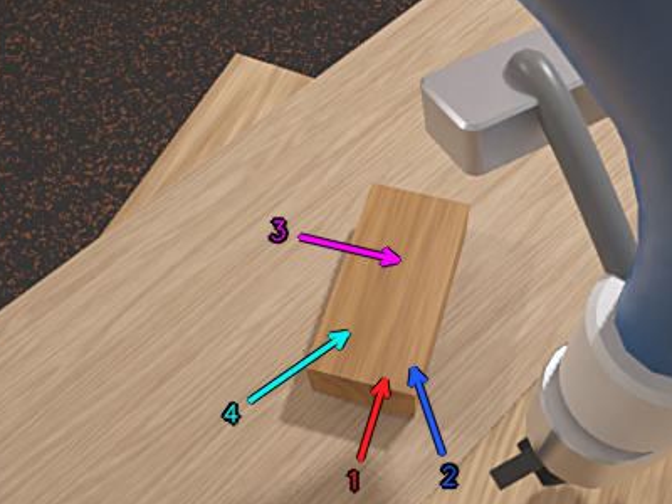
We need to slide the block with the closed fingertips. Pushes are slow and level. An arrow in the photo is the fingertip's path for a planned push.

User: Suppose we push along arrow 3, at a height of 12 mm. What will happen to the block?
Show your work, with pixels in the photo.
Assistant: The push goes from [301, 237] to [397, 259].
In the photo, it goes mostly right.
The center of mass is at [392, 295].
The push's line passes above the center of mass.
Pushing right, above the center of mass, turns it clockwise.
Answer: It slides, and turns clockwise by about 35° (seen from above).
